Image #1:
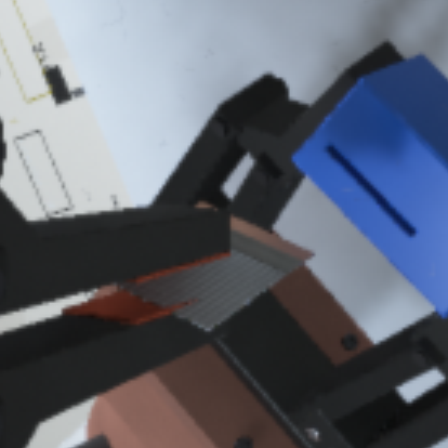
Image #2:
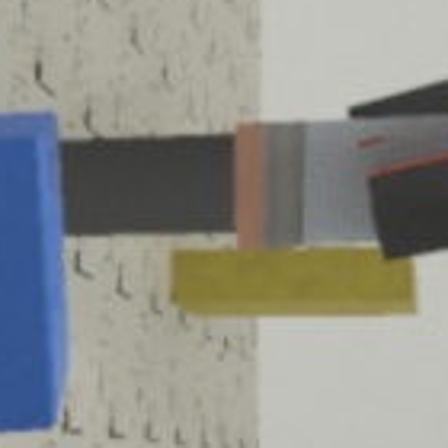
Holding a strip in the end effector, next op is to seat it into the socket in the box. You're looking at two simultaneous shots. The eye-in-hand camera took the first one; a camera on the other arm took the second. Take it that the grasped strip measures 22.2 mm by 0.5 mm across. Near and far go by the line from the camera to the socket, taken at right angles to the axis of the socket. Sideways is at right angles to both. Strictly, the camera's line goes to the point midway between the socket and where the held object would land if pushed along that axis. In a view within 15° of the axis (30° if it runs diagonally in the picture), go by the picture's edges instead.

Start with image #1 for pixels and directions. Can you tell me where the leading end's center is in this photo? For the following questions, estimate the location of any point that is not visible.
(257, 228)

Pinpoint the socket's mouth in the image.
(370, 189)

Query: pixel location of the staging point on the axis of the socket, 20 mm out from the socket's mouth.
(323, 219)

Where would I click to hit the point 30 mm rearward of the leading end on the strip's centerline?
(152, 291)

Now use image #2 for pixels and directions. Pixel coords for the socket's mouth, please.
(53, 230)

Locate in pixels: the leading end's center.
(235, 188)

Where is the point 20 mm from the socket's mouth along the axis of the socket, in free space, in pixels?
(187, 223)

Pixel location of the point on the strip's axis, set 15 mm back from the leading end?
(338, 183)

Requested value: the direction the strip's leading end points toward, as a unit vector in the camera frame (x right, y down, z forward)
[-1.00, 0.03, -0.05]

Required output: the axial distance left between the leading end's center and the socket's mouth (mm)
27.1 mm

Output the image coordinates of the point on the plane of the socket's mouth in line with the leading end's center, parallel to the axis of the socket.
(46, 198)

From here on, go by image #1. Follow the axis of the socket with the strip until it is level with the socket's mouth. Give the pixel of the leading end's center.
(327, 187)

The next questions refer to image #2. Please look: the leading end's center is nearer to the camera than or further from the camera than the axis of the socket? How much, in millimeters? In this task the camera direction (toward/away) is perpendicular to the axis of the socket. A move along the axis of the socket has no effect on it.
nearer, 7.4 mm

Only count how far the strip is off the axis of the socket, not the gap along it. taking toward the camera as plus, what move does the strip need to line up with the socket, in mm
-7.4 mm

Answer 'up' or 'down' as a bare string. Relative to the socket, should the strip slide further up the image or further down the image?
down

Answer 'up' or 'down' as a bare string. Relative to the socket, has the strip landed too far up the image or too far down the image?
up

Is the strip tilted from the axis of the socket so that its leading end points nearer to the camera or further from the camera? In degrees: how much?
further, 1°

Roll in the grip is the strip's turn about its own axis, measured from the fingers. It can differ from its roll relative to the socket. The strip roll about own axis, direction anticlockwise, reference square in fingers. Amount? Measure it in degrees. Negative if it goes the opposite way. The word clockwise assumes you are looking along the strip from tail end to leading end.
-20

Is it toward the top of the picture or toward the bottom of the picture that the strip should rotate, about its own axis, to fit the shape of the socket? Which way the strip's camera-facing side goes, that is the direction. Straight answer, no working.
up

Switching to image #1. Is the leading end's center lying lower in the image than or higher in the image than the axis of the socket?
higher

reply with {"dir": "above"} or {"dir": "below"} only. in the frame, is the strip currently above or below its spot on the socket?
{"dir": "above"}
